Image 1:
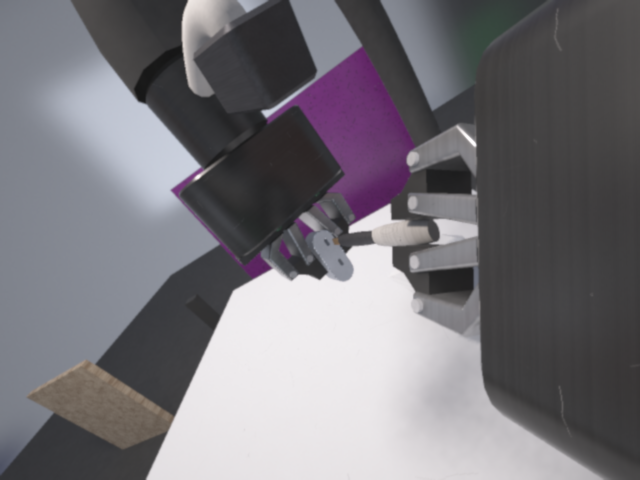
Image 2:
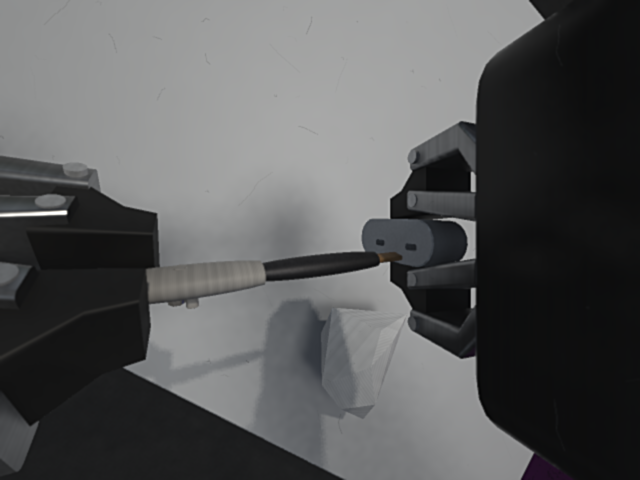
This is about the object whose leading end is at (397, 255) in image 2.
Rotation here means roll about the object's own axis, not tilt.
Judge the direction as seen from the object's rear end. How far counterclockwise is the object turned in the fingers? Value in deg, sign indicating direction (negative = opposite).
22
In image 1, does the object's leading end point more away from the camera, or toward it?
away
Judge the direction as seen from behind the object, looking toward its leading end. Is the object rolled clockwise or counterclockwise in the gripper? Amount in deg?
counterclockwise, 22°
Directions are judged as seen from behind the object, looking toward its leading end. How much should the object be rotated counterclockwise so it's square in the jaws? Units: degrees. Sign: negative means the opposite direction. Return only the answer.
-22
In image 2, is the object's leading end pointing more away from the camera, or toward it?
away
